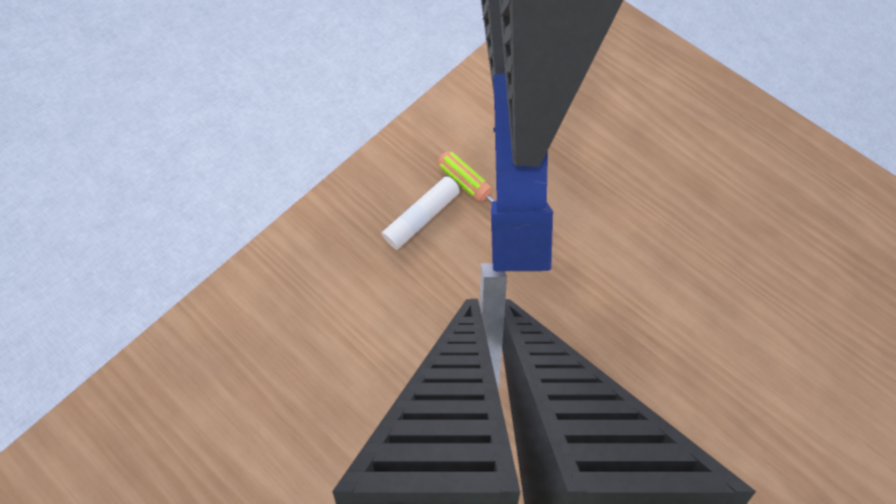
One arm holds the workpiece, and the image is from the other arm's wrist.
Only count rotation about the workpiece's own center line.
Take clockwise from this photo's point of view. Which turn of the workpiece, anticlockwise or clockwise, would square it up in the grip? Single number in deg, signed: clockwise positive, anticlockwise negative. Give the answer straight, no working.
-8
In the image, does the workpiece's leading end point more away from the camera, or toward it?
Away
